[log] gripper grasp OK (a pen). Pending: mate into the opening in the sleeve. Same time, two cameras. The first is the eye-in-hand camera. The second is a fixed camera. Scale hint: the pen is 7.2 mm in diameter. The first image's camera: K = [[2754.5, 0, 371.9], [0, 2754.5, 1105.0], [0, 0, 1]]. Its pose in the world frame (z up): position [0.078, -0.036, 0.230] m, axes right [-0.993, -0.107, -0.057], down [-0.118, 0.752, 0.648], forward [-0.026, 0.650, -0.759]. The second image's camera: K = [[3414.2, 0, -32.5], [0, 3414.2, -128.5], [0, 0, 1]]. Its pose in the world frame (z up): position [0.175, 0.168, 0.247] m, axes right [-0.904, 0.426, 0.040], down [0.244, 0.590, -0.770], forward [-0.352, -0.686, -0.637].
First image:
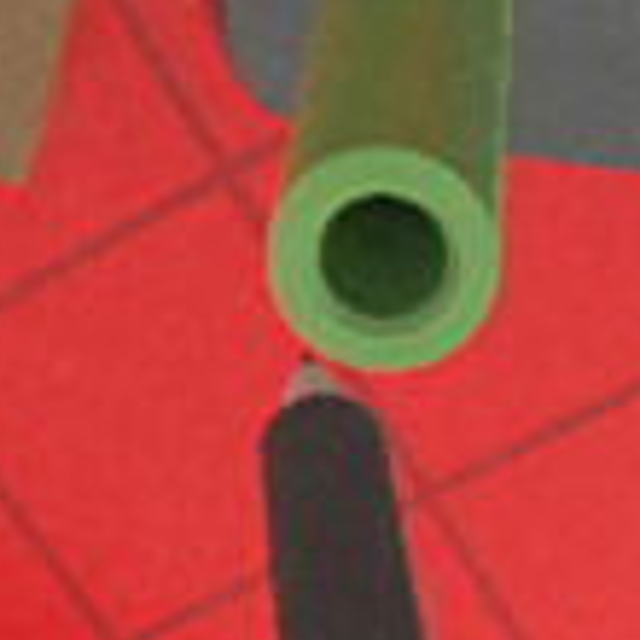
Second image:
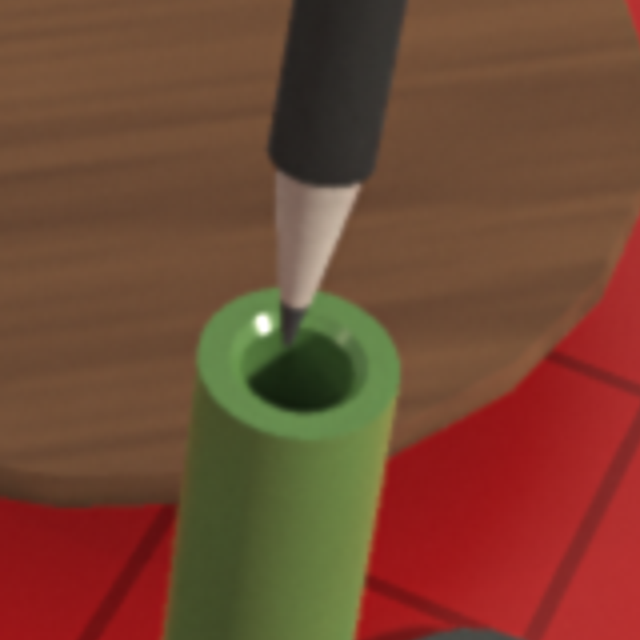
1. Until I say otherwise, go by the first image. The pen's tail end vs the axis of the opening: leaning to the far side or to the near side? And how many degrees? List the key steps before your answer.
If it were straight, the pen would be seen about 26° from end-on
It's seen about 20° from end-on
Its tail end leans 26 - 20 = 6° to the near side, so its leading end points to the far side
=> 6° to the near side
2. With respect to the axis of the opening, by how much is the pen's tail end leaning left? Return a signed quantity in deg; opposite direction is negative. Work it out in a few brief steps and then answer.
Leading end at (307, 358)
30 mm back along its center line: (338, 561)
If it were straight, that would be at (263, 616)
The difference has a component of 66.1 px right
At about 19.59 px/mm, that's 66.1 / 19.59 = 3.4 mm
Its tail end leans asin(3.4 / 30) = 7° that way, so its leading end points left
=> -7
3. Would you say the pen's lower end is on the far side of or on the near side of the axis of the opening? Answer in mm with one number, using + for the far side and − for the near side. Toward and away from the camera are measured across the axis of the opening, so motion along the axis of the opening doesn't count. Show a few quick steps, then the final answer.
The first image: leading end at (307, 358), opening at (382, 262)
The second image: leading end at (286, 343), opening at (298, 361)
Let g be the gap along the axis, d the offset away from the first image's camera, and s the offset to the right in the first image
s ≈ -3.6 mm
In the first image it looks 6.0 mm out along the axis: 0.4 g + 0.92 d + 0.02 s = 6.0
In the second image it looks 1.1 mm out along the axis: 0.68 g - 0.61 d + 0.4 s = 1.1
Solving: g = 6.9 mm, d = 3.6 mm
=> 3.6
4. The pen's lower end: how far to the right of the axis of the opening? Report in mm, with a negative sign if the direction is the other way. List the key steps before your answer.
Leading end at (307, 358), opening at (382, 262)
Gap along the axis ≈ 7.0 mm
Pushed straight in, it lands at (315, 308)
Its miss has a component of 58.5 px left
Scale that way ≈ 16.35 px/mm
Offset = 58.5 / 16.35 = 3.6 mm
=> -3.6
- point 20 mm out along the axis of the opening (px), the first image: (362, 412)
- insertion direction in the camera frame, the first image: [0.06, -0.65, 0.76]
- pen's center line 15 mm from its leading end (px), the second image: (320, 163)
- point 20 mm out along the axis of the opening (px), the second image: (329, 156)
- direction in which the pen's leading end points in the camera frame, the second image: [-0.10, 0.86, 0.51]
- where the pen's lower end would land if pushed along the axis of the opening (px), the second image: (276, 412)
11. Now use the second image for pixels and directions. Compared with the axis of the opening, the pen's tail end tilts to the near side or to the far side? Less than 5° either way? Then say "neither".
far side
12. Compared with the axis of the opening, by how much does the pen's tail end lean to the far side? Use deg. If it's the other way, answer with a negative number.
9
